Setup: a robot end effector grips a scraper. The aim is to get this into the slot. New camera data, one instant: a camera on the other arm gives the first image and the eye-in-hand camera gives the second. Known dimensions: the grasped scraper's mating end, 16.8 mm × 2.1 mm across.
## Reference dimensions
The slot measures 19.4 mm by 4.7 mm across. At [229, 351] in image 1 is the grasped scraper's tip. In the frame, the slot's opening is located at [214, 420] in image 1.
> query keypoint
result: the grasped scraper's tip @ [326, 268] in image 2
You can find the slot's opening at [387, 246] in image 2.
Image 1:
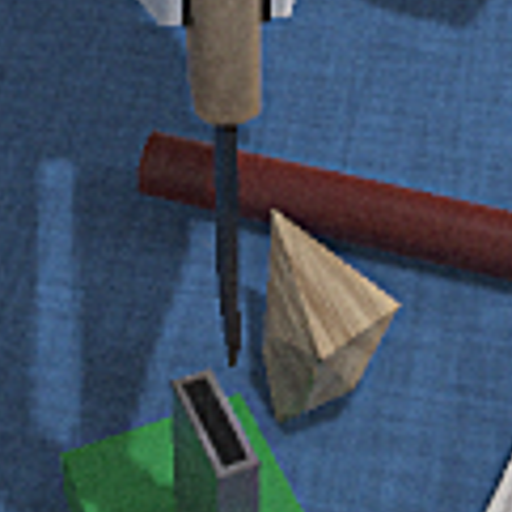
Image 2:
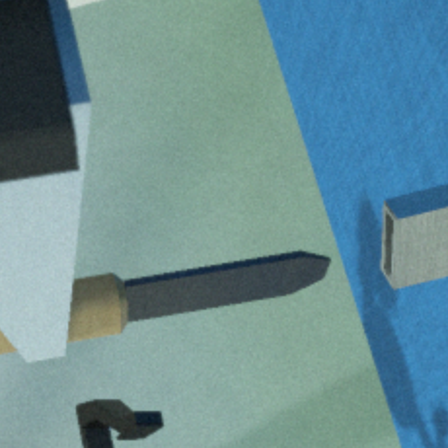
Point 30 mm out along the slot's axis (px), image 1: [213, 306]
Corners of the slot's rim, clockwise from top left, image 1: [182, 384], [206, 376], [248, 457], [223, 466]
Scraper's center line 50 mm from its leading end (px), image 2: [126, 301]
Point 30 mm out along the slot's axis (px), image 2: [268, 275]
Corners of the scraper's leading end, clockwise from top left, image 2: [329, 256], [331, 260], [323, 278], [322, 275]
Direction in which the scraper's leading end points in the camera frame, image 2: [0.98, -0.17, 0.05]
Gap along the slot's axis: 16.3 mm
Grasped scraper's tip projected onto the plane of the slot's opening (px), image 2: [393, 251]
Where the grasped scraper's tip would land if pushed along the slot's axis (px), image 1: [229, 411]
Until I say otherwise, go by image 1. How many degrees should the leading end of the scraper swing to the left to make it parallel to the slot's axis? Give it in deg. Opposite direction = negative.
1
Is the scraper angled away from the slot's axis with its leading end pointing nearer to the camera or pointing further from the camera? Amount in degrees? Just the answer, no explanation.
Nearer, 9°
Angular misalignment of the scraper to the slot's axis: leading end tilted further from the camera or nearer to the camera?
Nearer
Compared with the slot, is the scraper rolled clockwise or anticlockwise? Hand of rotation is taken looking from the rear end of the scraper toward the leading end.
Clockwise
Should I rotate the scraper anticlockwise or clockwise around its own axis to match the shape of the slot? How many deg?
Anticlockwise, 16°
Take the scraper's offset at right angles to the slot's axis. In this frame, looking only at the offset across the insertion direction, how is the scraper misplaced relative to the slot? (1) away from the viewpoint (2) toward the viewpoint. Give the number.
1
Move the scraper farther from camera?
No
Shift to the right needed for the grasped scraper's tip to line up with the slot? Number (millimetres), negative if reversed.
-2.6
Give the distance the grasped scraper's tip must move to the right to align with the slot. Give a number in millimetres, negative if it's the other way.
-2.6
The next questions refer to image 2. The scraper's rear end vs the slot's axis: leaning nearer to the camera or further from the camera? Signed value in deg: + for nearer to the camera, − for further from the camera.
8
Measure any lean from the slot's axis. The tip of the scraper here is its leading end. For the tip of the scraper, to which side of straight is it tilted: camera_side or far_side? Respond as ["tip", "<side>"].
["tip", "far_side"]
